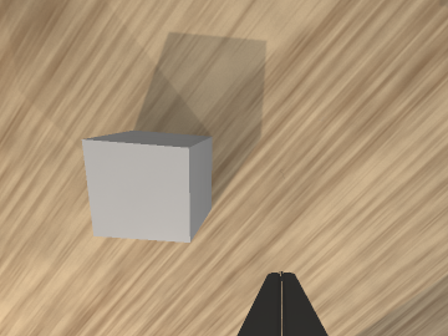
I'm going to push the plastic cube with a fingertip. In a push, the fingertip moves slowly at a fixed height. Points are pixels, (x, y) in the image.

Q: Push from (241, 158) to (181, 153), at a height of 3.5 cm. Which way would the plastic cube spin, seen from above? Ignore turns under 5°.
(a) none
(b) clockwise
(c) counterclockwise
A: c

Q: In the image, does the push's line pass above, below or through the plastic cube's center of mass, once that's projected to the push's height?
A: Above it

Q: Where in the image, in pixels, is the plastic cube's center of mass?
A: (159, 181)

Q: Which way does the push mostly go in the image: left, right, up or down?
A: left
